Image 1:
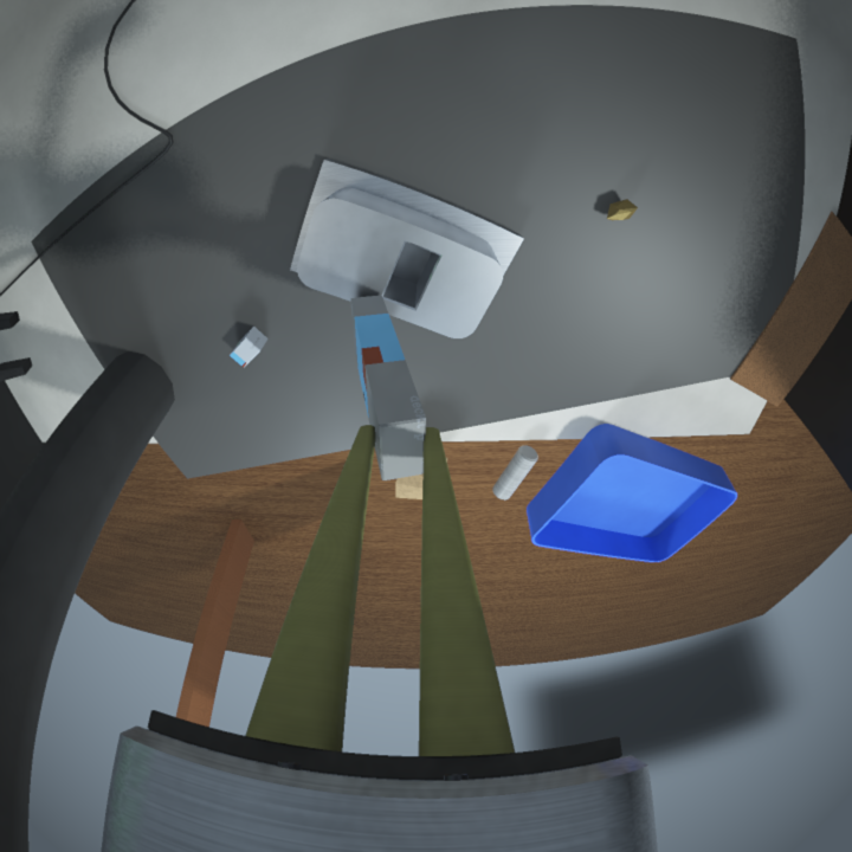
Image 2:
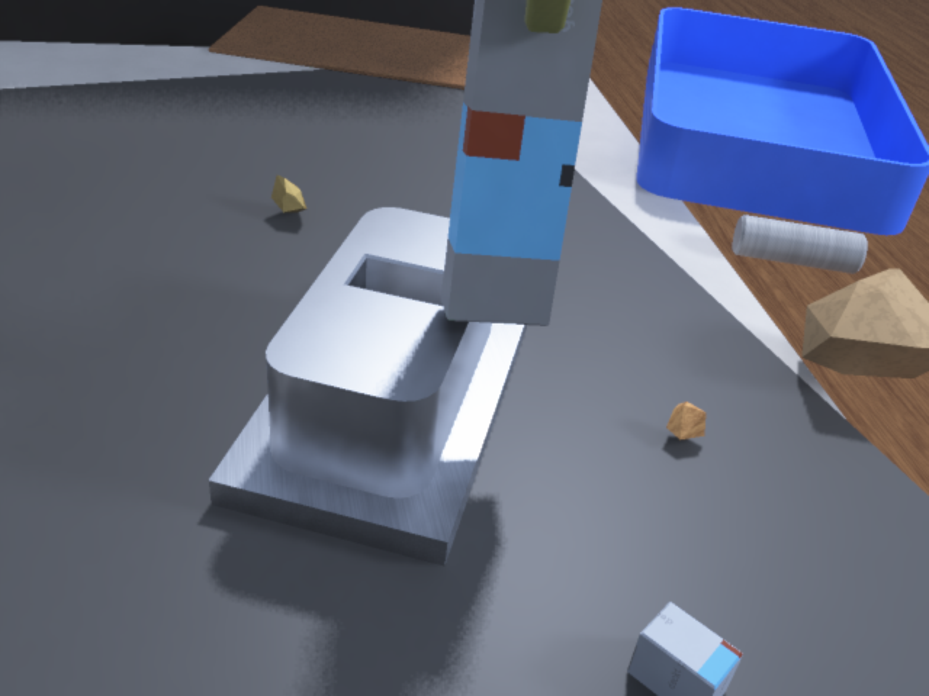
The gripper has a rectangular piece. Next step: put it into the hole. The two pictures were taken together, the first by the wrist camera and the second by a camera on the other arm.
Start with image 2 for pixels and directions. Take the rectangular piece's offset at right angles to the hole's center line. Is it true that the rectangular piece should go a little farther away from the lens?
Yes
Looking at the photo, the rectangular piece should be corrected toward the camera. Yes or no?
No
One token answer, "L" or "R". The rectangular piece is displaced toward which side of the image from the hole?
R
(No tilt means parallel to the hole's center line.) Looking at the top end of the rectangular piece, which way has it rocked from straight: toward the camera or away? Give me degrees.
Away from the camera, 15°
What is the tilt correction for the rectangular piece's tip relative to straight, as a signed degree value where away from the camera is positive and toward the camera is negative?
+15°
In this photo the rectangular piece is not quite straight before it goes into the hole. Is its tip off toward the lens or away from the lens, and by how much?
Toward the lens, 15°
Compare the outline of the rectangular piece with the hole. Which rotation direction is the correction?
Clockwise
